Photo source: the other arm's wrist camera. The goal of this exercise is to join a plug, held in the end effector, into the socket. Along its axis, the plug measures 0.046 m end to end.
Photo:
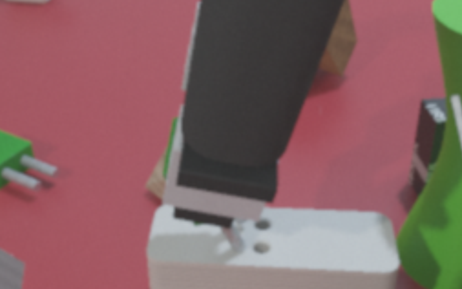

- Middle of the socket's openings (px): [261, 234]
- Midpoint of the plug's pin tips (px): [240, 232]
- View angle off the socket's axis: 50 deg
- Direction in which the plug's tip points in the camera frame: [0.40, 0.69, 0.60]
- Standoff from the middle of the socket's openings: 2 mm
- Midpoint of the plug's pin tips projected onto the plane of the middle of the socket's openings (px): [240, 237]
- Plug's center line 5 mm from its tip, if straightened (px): [240, 221]
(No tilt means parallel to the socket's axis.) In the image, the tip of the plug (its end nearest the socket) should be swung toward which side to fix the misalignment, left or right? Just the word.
left
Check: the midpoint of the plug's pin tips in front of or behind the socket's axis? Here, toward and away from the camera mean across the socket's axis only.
In front
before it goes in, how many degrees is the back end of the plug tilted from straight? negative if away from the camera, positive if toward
+10°
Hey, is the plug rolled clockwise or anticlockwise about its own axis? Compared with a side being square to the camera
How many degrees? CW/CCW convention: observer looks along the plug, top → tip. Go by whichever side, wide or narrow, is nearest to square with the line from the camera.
Clockwise, 26 deg
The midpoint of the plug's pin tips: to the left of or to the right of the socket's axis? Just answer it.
Left
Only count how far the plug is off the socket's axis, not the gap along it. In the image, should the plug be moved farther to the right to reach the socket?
Yes
